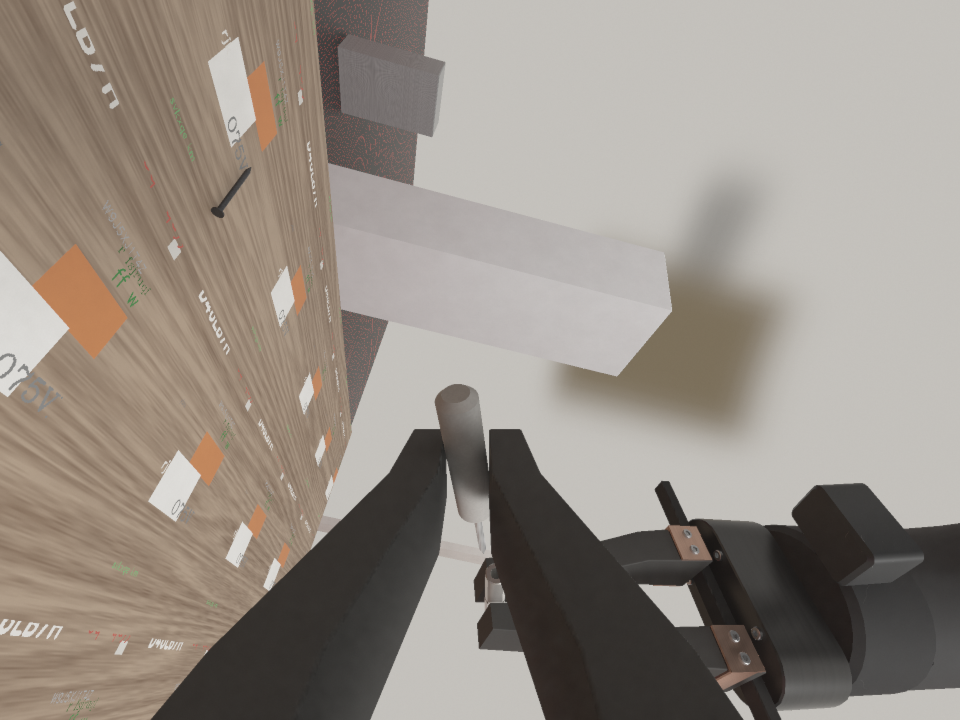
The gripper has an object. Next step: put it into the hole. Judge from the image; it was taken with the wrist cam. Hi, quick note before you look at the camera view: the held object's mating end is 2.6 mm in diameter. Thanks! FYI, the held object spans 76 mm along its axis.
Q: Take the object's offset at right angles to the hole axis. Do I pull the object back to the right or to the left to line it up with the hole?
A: right
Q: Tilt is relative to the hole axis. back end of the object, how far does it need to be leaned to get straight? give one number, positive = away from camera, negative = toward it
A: -3°
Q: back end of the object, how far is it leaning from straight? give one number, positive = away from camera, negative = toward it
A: +3°
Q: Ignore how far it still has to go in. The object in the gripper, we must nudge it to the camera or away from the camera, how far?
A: Away from the camera, 1 mm.
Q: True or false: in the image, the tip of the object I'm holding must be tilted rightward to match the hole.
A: False
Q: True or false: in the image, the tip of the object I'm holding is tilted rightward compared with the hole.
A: True
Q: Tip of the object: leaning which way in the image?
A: Right
